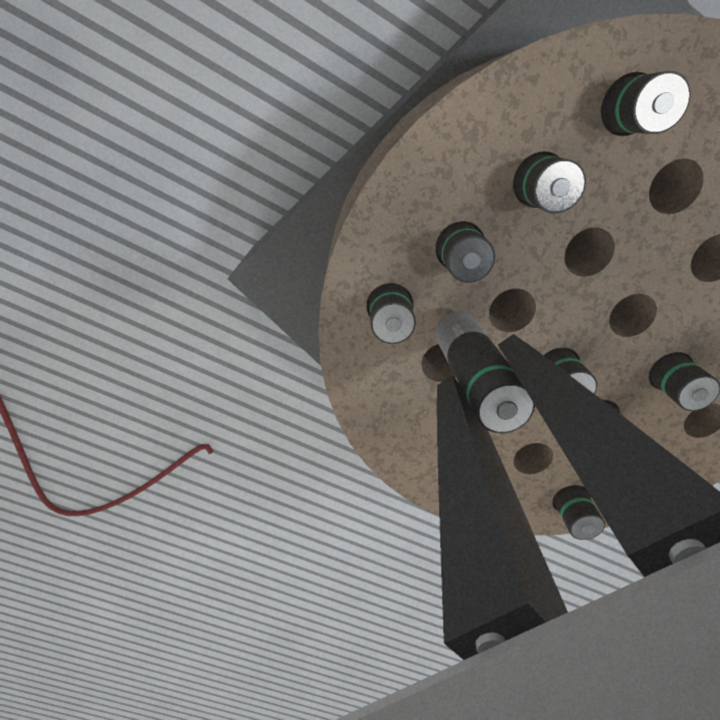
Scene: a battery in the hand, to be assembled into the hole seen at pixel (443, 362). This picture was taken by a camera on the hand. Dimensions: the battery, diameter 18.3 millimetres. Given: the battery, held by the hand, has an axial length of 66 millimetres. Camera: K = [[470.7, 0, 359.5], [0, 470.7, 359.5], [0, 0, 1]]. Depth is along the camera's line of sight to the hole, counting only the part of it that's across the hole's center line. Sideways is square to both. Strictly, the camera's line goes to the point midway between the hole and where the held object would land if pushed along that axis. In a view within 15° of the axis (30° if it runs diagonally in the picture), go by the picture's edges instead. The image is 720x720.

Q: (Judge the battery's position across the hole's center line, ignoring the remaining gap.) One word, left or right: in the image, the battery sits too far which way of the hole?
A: right
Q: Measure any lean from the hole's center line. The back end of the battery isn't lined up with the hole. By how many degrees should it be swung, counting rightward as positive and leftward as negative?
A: -3°
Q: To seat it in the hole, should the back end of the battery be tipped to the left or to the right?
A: left
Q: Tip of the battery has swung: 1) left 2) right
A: 1
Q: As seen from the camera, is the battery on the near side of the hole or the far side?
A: near
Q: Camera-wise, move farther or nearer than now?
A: Farther
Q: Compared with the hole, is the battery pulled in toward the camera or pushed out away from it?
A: Pulled in
